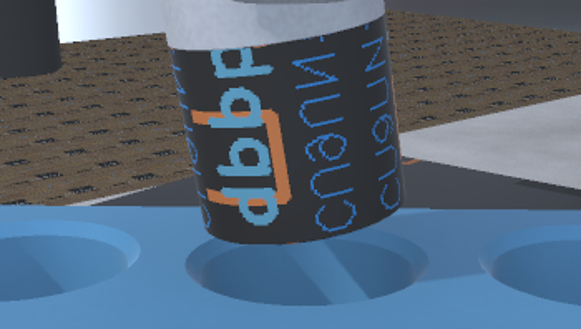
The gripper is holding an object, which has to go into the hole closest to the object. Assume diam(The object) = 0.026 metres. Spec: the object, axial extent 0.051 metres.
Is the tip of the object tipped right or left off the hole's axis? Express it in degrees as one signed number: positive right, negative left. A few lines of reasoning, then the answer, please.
Tip at (305, 210)
20 mm back along its center line: (280, 52)
If it were straight, that would be at (303, 50)
The difference has a component of 22.9 px left
At about 8.34 px/mm, that's 22.9 / 8.34 = 2.7 mm
Its rear end leans asin(2.7 / 20) = 8° that way, so its tip points right
=> 8
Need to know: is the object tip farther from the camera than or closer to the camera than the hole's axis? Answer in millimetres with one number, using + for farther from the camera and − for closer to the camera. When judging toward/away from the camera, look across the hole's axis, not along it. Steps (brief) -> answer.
Tip at (305, 210), hole at (307, 259)
Gap along the axis ≈ 6.4 mm
Pushed straight in, it lands at (305, 257)
Its miss has a component of 1.9 px farther from the camera
Scale that way ≈ 2.61 px/mm
Offset = 1.9 / 2.61 = 0.7 mm
=> 0.7
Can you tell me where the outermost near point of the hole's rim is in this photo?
(308, 300)
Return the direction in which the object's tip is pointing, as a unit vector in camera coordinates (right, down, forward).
[0.14, 0.91, 0.40]
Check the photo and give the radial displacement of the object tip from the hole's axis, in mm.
0.8
